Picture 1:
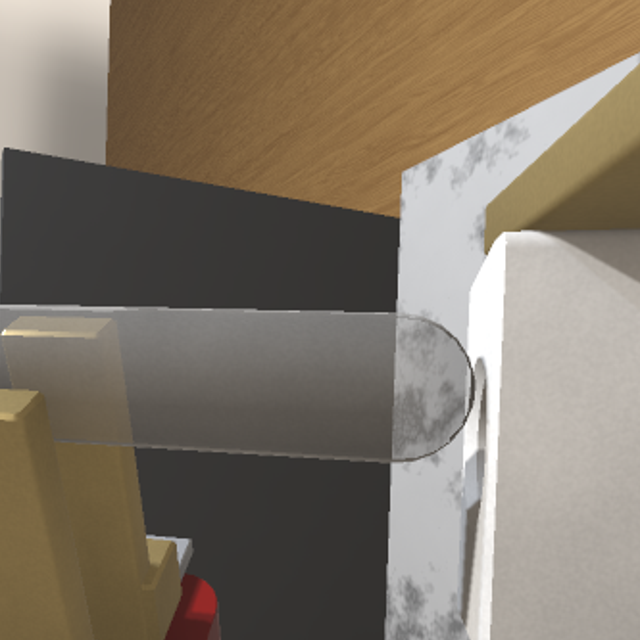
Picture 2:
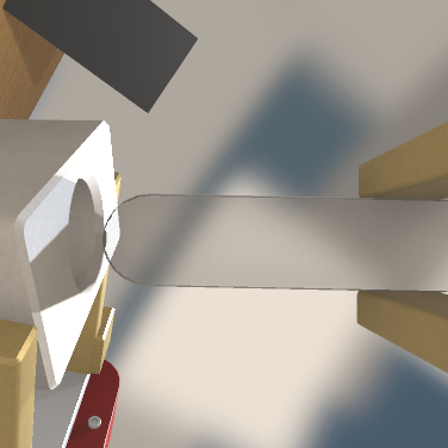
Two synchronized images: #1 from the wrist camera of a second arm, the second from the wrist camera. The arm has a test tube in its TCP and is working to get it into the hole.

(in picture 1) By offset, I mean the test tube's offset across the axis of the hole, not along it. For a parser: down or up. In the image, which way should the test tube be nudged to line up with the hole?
down

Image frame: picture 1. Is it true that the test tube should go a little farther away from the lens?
Yes

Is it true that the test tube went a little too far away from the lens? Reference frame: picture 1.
No
